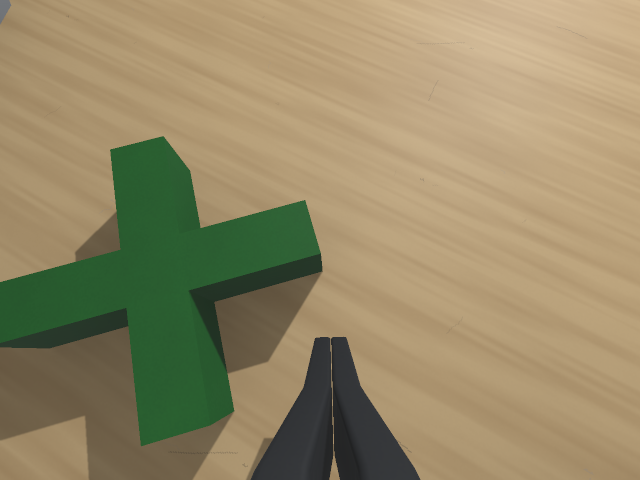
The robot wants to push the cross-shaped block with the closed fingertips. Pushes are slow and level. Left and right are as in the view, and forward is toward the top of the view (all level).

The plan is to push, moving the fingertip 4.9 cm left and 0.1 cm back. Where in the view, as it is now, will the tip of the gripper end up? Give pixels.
[167, 372]

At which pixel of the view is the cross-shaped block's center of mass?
[171, 277]

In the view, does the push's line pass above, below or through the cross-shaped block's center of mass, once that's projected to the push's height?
Below it

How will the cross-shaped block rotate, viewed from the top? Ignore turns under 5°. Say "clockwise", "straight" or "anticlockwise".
clockwise

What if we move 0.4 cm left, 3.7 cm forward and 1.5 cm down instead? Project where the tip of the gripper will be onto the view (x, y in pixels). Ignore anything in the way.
[320, 262]

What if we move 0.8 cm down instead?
[331, 367]

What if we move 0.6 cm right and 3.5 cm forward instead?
[347, 255]
